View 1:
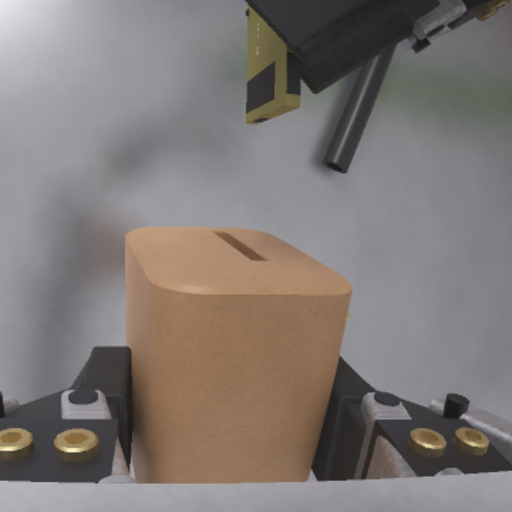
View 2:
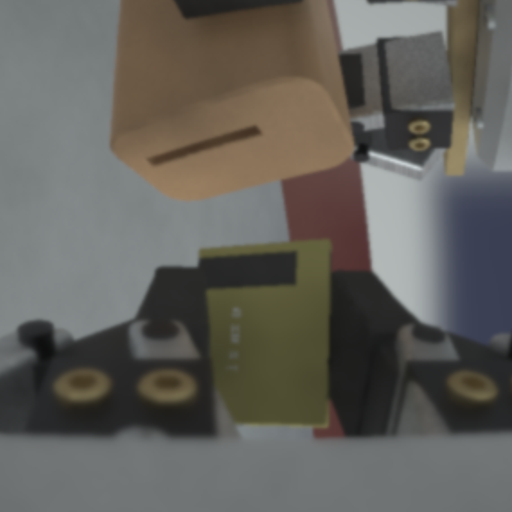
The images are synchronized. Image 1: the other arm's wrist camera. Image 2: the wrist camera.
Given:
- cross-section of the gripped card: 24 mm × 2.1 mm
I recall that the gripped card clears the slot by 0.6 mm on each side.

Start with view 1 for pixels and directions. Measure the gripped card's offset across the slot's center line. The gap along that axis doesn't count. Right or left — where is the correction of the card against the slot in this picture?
Left
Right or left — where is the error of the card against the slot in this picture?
Right
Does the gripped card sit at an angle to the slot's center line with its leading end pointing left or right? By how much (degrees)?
1° right
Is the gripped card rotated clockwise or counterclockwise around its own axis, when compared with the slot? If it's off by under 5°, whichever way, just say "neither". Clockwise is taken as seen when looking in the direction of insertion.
Clockwise
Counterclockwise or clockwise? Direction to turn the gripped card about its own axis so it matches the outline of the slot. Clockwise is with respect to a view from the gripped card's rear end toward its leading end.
Counterclockwise
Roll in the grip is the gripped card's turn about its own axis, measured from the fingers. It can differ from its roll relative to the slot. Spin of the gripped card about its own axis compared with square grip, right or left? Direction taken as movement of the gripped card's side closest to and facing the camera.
Right
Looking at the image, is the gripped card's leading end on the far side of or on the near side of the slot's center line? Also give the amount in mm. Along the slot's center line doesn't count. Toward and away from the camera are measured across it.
11.2 mm to the near side
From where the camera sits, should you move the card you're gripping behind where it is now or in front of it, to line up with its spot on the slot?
Behind
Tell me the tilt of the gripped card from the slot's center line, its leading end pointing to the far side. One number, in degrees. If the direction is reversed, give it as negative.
-5
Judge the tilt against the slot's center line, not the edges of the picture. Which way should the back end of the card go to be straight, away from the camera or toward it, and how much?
Toward the camera, 5 degrees.
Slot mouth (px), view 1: (237, 243)
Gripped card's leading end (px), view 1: (269, 116)
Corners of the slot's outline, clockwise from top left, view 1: (212, 230), (226, 231), (269, 260), (252, 260)
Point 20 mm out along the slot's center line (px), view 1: (244, 142)
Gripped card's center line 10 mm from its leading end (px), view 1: (270, 60)
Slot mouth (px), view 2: (201, 147)
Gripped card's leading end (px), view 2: (263, 245)
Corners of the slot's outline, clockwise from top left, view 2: (144, 160), (255, 126), (262, 134), (153, 167)
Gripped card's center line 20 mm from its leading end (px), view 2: (259, 354)
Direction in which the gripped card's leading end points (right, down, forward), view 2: [0.08, -0.97, 0.22]
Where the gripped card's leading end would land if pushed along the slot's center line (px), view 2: (256, 132)
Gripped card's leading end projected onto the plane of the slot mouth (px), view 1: (258, 259)
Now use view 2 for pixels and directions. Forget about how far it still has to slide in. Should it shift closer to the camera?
No
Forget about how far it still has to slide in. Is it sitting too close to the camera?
Yes
